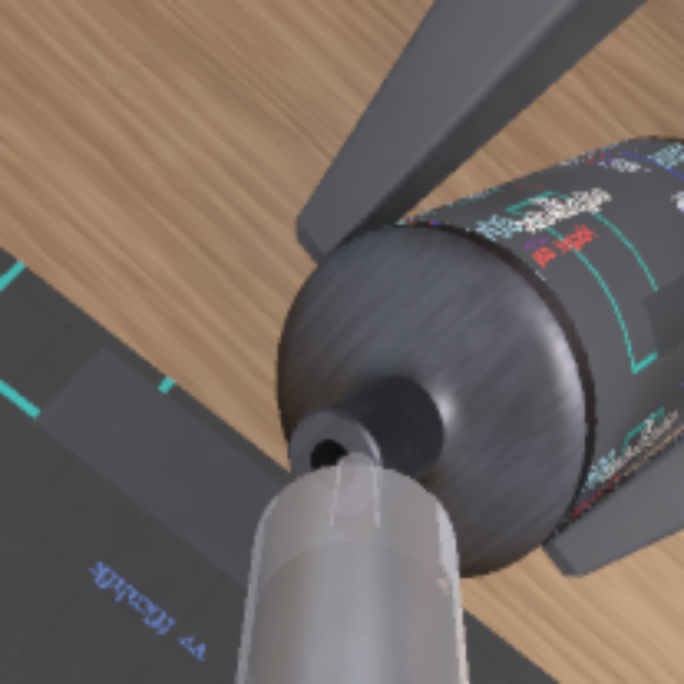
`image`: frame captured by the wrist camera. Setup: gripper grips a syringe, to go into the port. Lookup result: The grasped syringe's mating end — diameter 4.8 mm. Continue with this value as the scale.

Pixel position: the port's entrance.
[332, 465]
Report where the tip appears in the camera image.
[356, 469]
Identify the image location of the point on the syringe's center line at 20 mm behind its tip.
[354, 583]
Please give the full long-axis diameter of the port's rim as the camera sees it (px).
54
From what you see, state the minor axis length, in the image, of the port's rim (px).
41
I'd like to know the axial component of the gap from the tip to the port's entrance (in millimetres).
3.5
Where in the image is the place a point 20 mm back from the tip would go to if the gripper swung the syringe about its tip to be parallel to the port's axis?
[236, 542]
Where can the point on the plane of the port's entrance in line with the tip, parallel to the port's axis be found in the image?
[375, 458]
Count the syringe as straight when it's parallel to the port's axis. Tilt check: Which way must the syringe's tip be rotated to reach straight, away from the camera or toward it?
The tip must be rotated 22° toward the camera.
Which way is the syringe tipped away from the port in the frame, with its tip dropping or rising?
rising
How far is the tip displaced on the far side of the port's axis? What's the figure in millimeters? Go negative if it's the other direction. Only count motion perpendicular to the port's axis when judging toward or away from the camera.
-5.3
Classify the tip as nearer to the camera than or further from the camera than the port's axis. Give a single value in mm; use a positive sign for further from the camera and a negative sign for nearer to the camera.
-5.3
